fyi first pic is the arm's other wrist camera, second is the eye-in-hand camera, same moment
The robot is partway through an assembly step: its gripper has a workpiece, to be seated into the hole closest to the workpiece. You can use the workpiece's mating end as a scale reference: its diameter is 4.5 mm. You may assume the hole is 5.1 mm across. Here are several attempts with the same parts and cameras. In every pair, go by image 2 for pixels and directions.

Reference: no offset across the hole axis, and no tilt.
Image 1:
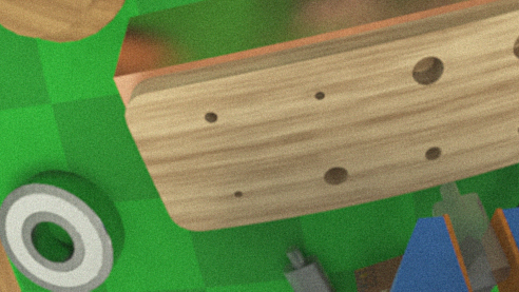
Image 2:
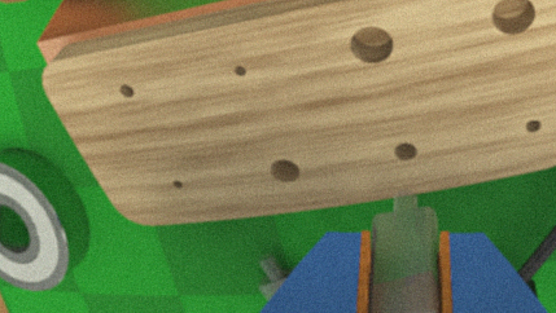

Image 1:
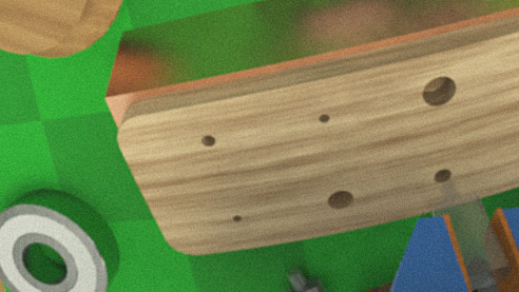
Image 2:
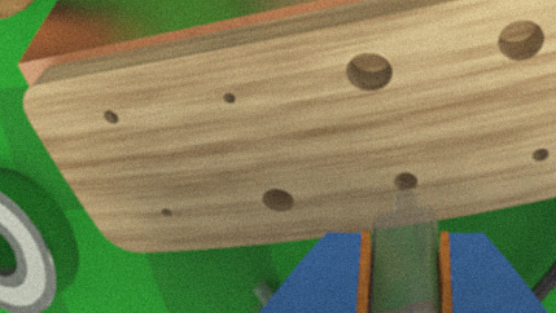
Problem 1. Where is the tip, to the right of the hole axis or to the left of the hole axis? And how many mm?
0 mm
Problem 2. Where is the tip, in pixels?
[405, 196]

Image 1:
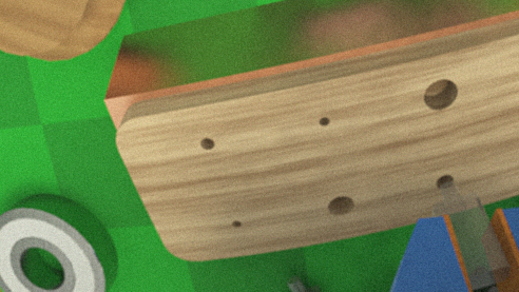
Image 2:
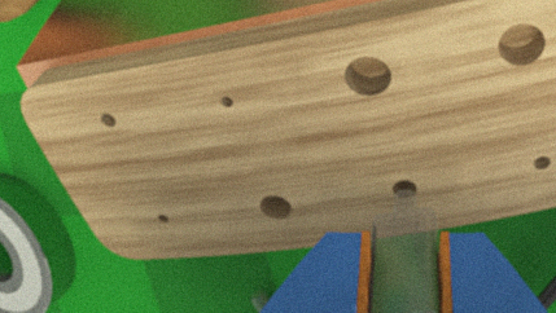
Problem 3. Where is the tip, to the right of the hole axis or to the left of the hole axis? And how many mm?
0 mm
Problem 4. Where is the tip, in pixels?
[405, 196]

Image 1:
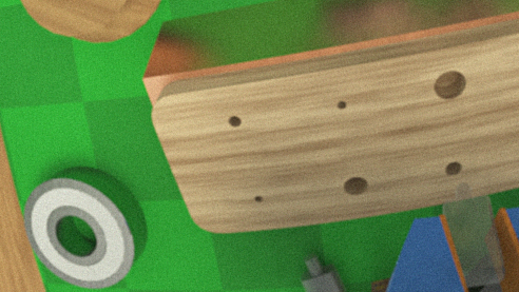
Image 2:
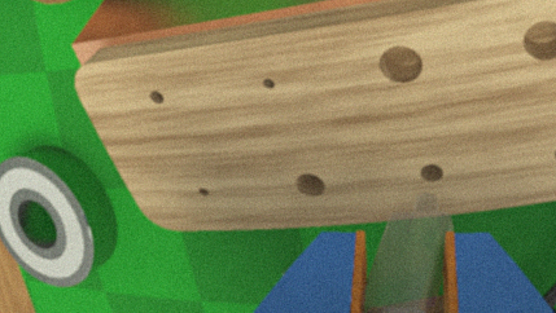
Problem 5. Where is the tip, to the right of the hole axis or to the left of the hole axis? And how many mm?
0 mm
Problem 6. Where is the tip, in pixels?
[427, 200]

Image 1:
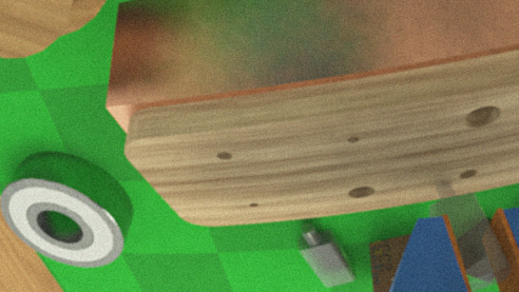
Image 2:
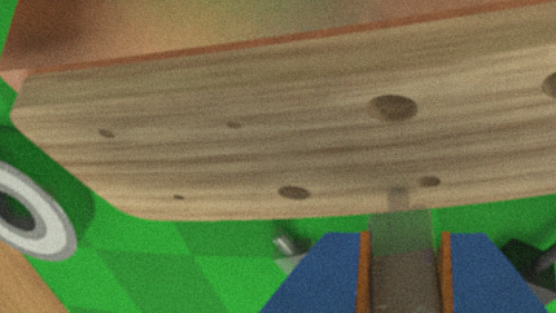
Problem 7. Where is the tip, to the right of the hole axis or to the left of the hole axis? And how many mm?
6 mm left
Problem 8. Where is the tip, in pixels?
[398, 194]

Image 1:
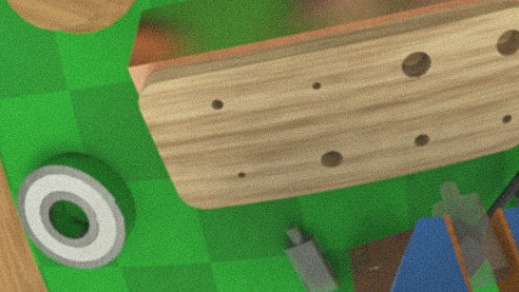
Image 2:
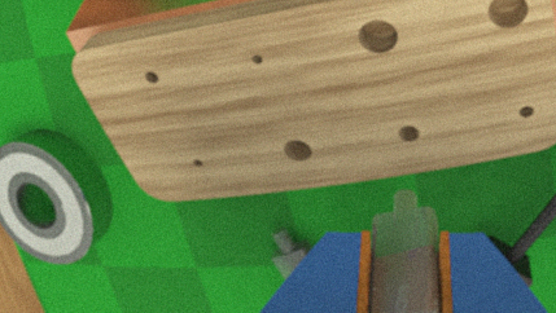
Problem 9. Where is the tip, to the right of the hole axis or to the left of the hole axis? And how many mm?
0 mm
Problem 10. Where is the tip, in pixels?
[405, 196]
